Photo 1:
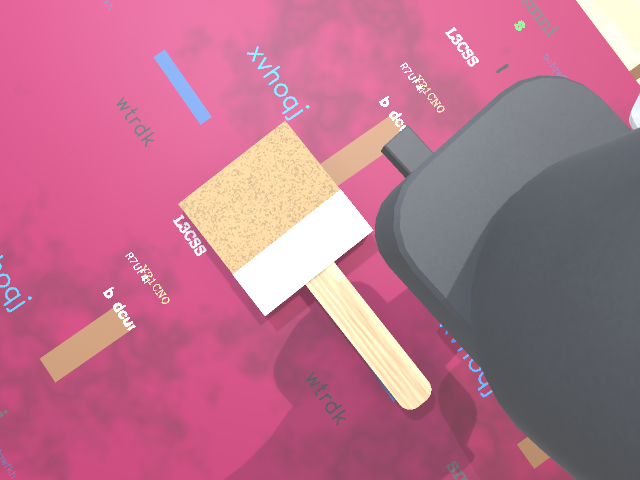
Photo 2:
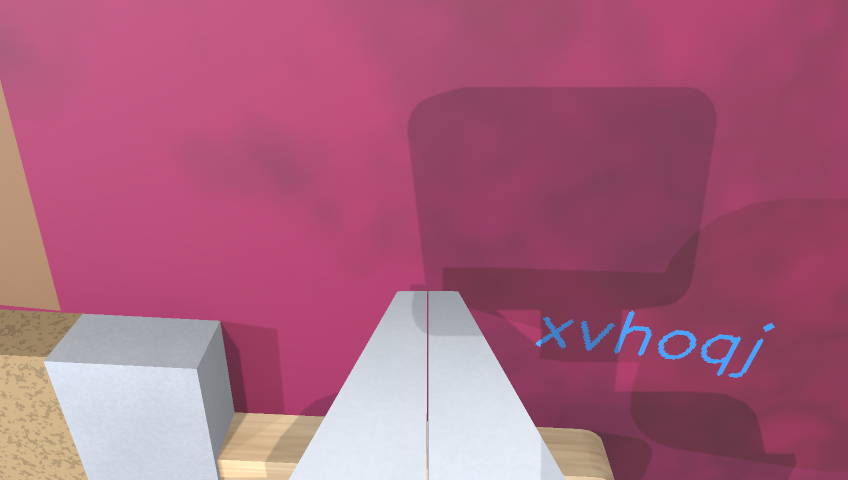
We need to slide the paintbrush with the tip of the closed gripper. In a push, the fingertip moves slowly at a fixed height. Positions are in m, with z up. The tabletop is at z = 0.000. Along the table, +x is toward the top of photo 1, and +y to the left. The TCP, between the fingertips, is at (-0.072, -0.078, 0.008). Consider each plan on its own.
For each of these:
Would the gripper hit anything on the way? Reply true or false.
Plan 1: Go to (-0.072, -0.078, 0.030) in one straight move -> false
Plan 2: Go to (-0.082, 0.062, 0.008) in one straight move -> true
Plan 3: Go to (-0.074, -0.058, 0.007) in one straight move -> false
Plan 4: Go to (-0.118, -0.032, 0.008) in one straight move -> true
